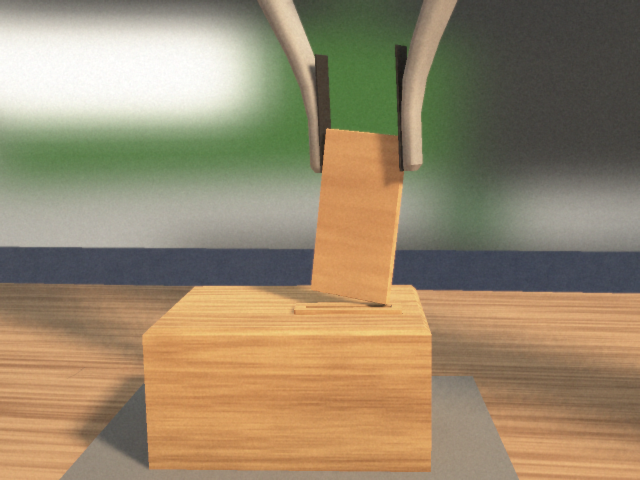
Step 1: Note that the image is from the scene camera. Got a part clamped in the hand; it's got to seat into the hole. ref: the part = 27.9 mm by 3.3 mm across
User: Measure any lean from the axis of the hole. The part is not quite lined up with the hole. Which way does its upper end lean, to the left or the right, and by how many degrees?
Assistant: To the right, 6.5°

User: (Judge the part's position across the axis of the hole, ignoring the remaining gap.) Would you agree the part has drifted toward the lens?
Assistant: No

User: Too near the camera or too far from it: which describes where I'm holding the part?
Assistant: Too far from it.

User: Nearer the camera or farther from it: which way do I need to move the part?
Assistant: Nearer the camera.
